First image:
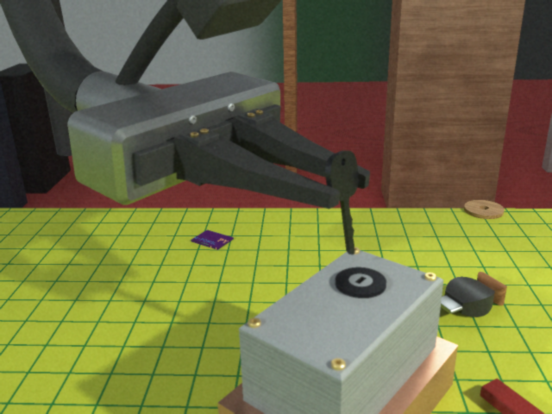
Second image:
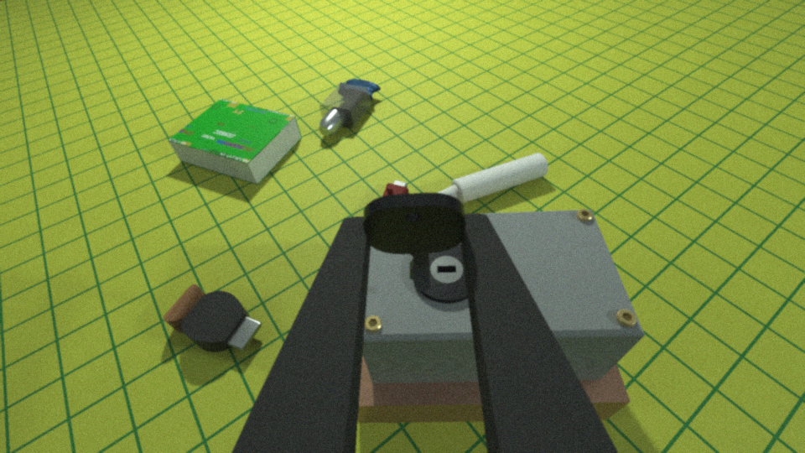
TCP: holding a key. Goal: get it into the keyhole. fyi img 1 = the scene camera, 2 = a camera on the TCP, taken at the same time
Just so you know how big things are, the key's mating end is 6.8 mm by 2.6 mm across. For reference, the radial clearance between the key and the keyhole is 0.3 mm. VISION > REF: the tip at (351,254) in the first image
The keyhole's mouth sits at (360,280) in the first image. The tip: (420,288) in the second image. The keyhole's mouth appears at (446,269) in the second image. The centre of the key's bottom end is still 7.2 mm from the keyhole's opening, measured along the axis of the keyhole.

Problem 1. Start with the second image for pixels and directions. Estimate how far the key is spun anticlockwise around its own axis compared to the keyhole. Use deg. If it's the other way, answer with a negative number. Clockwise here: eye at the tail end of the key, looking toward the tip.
0
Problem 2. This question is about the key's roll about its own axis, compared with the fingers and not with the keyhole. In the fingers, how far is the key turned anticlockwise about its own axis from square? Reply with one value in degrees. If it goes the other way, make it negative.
0
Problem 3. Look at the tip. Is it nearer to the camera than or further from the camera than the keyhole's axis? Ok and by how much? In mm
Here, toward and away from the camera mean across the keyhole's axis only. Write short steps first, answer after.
The second image: tip at (420,288), keyhole at (446,269)
The first image: tip at (351,254), keyhole at (360,280)
Let g be the gap along the axis, d the offset away from the second image's camera, and s the offset to the right in the second image
s ≈ -9.7 mm
In the second image it looks -7.6 mm out along the axis: 0.55 g + 0.83 d + 0.05 s = -7.6
In the first image it looks 14.4 mm out along the axis: 0.85 g - 0.3 d - 0.44 s = 14.4
Solving: g = 7.2 mm, d = -13.3 mm
So: nearer, 13.3 mm
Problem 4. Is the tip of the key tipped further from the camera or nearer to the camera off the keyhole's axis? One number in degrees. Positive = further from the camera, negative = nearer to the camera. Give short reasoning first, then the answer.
If it were straight, the key would be seen about 31° from end-on
It's seen about 20° from end-on
Its tail end leans 31 - 20 = 11° nearer to the camera, so its tip points further from the camera
So: 11
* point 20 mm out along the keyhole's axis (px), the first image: (362,247)
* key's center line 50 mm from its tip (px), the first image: (341,168)
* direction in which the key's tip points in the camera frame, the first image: [0.15, 0.95, 0.28]
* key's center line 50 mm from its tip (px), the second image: (413,219)
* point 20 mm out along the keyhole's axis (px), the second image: (448,238)
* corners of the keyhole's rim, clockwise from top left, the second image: (437,266), (455,265), (456,272), (437,272)
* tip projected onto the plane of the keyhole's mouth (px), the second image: (421,298)
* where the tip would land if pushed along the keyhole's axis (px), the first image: (351,265)
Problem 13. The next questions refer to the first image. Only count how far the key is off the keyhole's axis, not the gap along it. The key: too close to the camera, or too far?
Too far
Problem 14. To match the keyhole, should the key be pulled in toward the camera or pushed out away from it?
Pulled in
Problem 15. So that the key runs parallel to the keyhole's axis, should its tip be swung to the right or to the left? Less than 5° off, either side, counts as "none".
left
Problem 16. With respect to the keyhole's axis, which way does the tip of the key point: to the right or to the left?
right
